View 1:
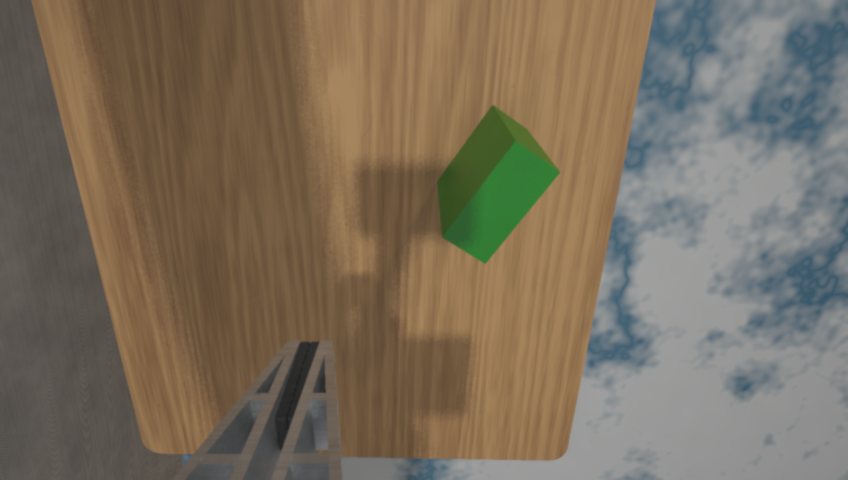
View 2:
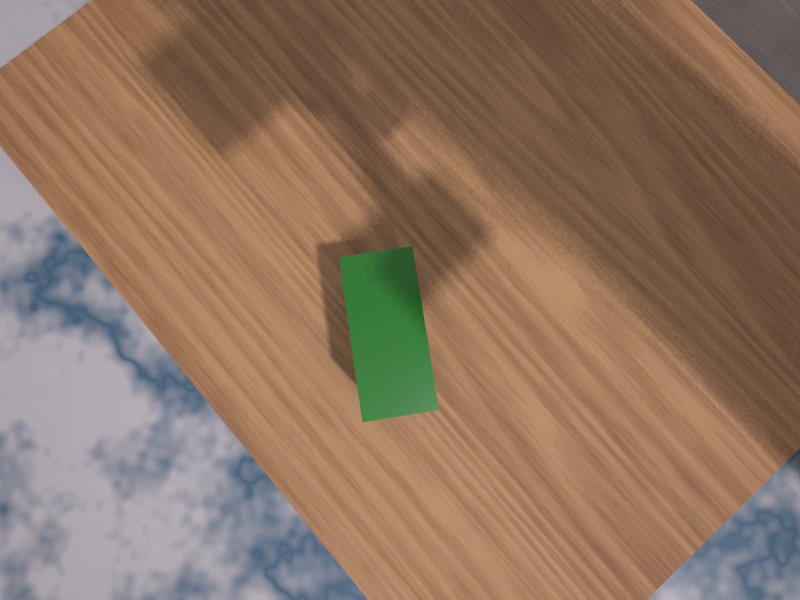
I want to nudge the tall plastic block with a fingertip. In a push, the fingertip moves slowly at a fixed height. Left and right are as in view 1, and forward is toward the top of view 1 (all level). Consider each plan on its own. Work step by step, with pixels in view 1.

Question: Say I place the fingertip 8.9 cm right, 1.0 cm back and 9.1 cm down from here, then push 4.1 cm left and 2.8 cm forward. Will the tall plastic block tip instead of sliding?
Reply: Center of mass: [489, 177]
Path: [565, 239] to [469, 176]
The push is 5.3 cm up, and the edge of the base is 1.1 cm past the center of mass.
Tipping takes table friction over about 0.2, and most tables have more.
Answer: Yes

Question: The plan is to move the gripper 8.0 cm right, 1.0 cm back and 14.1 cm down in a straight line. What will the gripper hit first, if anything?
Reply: Path of the gripper's tip: [311, 355] to [524, 199]
Height above the table: 14.4 cm to 0.3 cm
After 8.9 cm, a finger hits the tall plastic block at [467, 235].
Answer: The tall plastic block

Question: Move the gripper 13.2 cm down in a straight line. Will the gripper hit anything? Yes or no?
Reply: Path of the gripper's tip: [311, 355] to [361, 186]
Height above the table: 14.4 cm to 1.2 cm
Nothing is in the way.
Answer: No
